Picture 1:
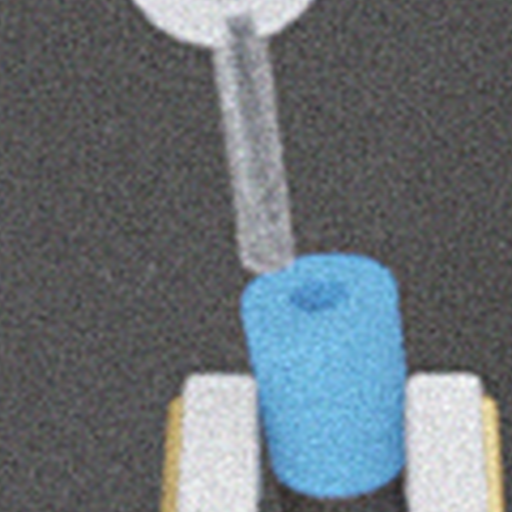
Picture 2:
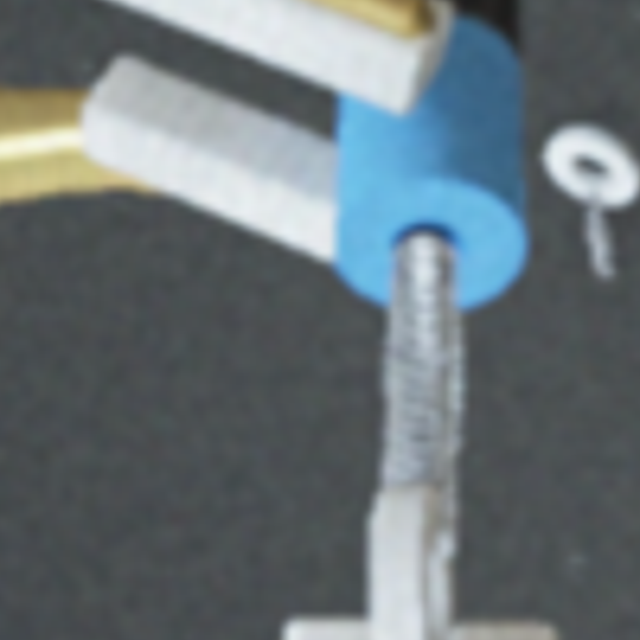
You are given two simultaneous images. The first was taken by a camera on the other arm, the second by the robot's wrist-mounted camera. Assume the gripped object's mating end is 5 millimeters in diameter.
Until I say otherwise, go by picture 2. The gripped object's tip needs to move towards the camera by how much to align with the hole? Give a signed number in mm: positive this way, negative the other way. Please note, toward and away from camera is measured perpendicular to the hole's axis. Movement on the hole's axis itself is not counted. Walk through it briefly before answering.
Picture 2: tip at [424, 256], hole at [428, 247]
Picture 1: tip at [269, 261], hole at [318, 295]
Let g be the gap along the axis, d the offset away from picture 2's camera, and s the offset to the right in picture 2
s ≈ -0.2 mm
In picture 2 it looks 0.7 mm out along the axis: 0.73 g + 0.68 d = 0.7
In picture 1 it looks -4.2 mm across the axis (right is positive): 1.0 d - 0.04 s = -4.2
Solving: g = 4.9 mm, d = -4.2 mm
Answer: -4.2
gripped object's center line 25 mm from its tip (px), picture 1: [236, 16]
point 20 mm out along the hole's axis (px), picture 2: [423, 450]
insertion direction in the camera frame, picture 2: [0.00, -0.81, 0.58]
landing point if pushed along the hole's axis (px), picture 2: [426, 209]
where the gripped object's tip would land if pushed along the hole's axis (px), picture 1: [276, 304]
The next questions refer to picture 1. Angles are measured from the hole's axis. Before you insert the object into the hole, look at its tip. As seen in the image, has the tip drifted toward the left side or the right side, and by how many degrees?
The left side, 2 degrees
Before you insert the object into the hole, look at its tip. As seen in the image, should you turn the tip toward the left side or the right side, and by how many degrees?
The right side, 2 degrees
